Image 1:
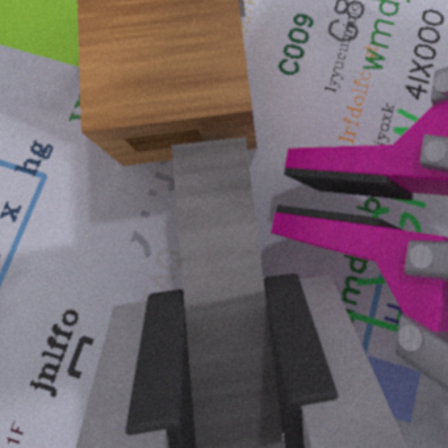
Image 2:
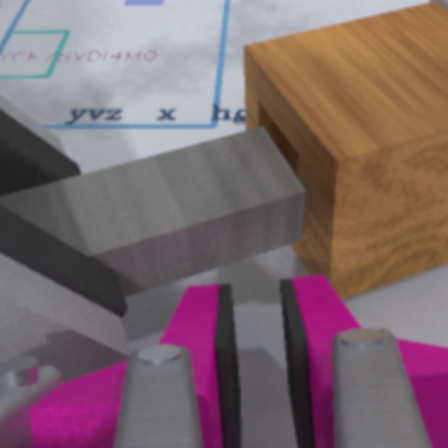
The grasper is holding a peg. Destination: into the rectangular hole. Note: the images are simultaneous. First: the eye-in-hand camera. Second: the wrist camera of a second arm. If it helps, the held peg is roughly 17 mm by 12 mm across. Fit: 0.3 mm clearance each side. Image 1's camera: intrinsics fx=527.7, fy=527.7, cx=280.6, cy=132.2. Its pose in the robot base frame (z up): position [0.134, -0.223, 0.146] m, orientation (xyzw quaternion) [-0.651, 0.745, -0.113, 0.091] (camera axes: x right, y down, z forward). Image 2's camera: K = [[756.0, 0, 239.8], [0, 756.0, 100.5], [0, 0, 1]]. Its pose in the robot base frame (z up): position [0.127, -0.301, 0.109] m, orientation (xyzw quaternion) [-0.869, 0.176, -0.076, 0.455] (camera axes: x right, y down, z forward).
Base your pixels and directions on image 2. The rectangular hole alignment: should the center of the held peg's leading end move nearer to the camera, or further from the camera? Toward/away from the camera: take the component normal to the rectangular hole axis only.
Further
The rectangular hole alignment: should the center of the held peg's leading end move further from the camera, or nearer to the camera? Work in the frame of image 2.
Further
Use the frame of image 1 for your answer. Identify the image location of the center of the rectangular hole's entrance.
[166, 141]
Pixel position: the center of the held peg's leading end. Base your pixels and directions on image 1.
[210, 148]
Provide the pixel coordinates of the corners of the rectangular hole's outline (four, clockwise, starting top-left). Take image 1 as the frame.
[123, 138], [198, 129], [204, 143], [136, 152]
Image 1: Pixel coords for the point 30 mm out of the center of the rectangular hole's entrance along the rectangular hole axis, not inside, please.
[175, 264]
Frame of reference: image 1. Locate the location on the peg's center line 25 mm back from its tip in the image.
[221, 253]
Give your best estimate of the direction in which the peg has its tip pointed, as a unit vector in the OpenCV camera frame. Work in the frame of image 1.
[-0.14, -0.95, 0.28]
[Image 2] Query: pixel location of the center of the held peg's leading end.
[281, 182]
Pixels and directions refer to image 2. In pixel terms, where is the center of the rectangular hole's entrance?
[277, 152]
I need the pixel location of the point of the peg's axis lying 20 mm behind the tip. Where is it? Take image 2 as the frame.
[170, 215]
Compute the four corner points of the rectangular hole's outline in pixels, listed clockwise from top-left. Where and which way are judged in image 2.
[257, 99], [298, 153], [297, 207], [258, 151]
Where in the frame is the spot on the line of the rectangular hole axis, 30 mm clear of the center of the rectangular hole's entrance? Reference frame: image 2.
[120, 196]
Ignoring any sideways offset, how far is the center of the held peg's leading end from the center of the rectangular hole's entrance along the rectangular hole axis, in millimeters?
4 mm
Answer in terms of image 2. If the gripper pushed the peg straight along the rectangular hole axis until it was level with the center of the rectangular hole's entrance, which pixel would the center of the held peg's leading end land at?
[303, 176]
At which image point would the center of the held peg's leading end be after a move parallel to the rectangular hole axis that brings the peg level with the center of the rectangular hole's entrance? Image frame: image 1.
[208, 132]
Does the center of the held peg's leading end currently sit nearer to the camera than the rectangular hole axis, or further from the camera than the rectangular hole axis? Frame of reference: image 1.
Nearer
